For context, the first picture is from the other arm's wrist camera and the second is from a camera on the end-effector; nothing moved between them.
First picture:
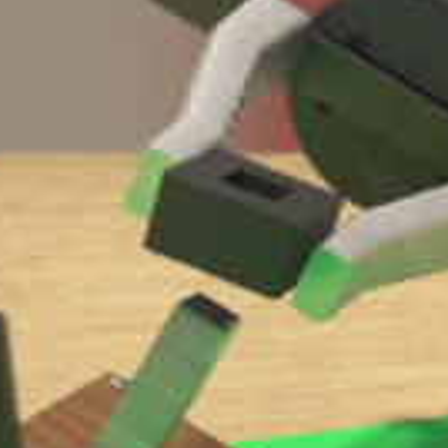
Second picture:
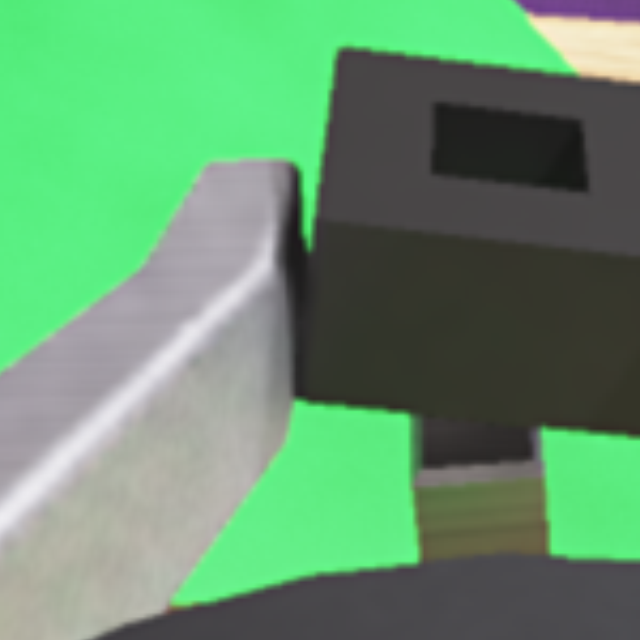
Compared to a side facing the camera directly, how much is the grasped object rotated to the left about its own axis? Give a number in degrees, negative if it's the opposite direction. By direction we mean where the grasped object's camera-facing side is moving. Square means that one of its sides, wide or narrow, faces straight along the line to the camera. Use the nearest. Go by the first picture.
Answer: +16
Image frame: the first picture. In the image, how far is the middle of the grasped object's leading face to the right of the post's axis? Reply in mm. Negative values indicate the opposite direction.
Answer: -1
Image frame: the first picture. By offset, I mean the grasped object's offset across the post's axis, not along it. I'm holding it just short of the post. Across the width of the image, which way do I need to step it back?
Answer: To the right.
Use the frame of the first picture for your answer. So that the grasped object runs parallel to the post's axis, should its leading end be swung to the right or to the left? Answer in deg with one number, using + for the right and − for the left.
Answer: -13
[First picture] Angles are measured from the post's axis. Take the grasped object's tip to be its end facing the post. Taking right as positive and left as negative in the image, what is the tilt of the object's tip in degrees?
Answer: 13°
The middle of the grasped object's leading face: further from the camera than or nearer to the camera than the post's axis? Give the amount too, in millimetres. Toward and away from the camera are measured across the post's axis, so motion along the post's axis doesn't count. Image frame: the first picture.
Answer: 0 mm
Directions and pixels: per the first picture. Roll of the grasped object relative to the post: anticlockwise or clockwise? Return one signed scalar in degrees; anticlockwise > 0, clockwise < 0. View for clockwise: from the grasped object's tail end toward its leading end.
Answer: -2
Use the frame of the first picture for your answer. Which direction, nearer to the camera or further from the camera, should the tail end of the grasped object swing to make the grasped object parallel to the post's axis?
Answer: Further
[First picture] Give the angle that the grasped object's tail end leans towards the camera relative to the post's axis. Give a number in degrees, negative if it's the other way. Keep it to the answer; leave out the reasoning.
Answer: +4
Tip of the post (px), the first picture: (212, 307)
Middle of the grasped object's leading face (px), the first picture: (235, 257)
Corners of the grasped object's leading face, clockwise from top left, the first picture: (139, 247), (198, 217), (324, 267), (276, 302)
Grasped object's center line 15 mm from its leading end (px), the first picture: (257, 185)
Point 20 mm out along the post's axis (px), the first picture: (264, 220)
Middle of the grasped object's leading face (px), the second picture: (480, 319)
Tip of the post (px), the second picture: (475, 427)
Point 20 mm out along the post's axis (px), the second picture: (457, 223)
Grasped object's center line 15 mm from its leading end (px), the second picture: (509, 147)
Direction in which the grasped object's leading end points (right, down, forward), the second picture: [-0.15, 0.90, 0.42]
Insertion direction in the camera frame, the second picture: [0.05, 0.85, 0.53]
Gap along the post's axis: 11 mm
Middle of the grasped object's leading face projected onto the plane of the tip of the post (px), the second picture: (489, 425)
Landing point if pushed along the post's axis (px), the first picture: (207, 304)
